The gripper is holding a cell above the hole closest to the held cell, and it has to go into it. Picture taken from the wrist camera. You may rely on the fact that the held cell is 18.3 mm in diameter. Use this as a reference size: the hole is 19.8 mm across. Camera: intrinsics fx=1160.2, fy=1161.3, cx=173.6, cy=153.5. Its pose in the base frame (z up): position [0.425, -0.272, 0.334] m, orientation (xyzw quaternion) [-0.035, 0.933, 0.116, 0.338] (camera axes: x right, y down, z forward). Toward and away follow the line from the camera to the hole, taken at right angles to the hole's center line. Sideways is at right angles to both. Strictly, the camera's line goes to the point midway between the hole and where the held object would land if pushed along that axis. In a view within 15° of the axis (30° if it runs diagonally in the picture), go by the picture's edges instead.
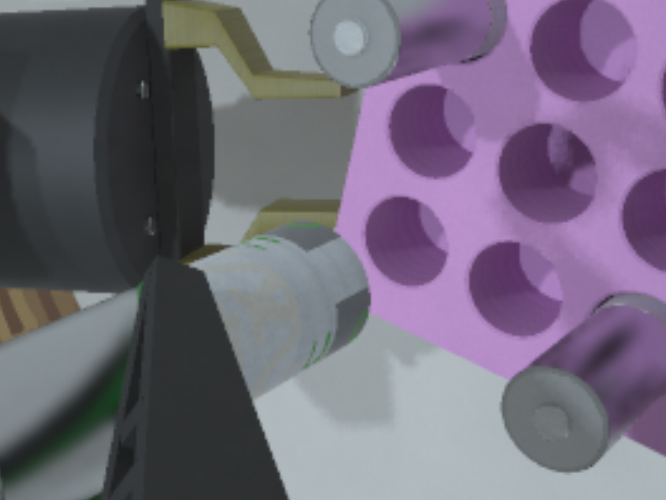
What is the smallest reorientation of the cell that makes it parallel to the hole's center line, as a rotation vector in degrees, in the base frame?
[0, 0, 0]
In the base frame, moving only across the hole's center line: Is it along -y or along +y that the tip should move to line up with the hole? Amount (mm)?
3.0 mm +y
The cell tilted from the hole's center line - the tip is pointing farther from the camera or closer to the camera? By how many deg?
0°
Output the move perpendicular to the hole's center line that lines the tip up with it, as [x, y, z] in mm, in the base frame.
[2.5, 3.0, 0.0]
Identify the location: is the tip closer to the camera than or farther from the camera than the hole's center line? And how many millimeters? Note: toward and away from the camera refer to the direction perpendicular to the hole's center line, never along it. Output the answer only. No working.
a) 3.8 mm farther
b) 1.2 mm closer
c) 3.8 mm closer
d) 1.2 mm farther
c
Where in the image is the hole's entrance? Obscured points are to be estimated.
[545, 174]
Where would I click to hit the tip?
[313, 285]
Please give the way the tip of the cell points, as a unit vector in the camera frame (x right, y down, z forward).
[0.64, -0.19, 0.74]
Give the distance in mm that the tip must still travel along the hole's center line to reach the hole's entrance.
85.2 mm
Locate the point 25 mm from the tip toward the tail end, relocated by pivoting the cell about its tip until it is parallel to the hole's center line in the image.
[199, 342]
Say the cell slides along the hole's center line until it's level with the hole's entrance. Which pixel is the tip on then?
[558, 161]
